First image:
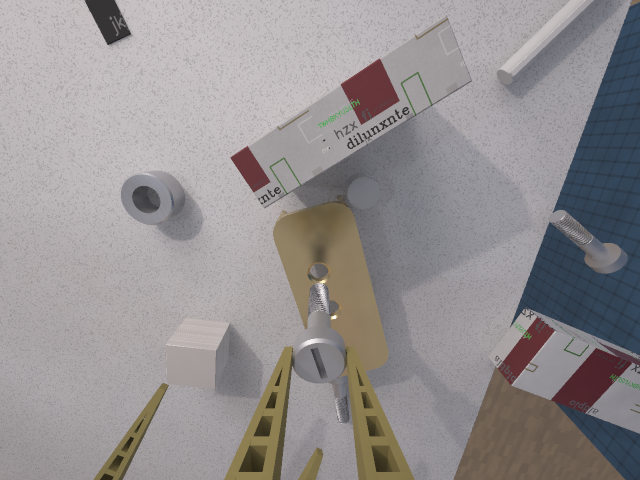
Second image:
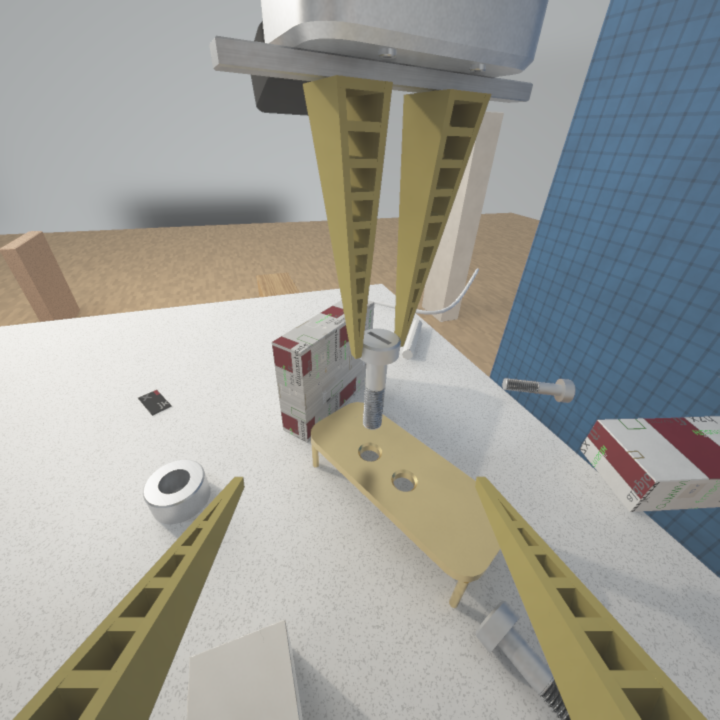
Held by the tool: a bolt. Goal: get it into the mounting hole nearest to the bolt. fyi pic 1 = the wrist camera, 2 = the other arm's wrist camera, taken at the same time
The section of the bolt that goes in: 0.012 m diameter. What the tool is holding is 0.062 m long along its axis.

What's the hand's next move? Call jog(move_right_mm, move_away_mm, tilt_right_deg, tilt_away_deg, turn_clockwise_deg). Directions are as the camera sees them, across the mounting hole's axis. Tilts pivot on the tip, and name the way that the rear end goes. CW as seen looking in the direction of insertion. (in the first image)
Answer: jog(0.0, 0.1, 0, 0, 0)
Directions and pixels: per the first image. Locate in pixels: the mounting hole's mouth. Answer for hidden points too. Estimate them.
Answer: (319, 273)
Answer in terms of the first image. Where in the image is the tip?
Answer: (319, 291)
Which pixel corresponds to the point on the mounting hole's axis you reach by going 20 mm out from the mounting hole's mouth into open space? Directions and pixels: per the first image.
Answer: (319, 286)
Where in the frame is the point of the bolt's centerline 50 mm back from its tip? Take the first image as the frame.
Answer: (319, 344)
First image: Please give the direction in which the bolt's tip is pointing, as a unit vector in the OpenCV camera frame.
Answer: [0.00, -0.32, 0.95]
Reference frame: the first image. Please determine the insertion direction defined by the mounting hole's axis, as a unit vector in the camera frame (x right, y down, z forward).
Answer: [0.00, -0.32, 0.95]
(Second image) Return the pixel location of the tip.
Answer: (372, 423)
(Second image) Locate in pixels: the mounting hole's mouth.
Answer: (370, 451)
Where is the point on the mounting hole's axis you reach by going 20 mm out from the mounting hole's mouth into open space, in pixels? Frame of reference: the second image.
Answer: (371, 430)
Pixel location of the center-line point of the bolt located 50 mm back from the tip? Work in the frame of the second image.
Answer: (377, 357)
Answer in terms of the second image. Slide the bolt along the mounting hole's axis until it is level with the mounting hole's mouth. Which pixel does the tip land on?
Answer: (369, 451)
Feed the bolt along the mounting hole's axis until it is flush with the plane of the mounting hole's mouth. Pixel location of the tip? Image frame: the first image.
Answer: (319, 273)
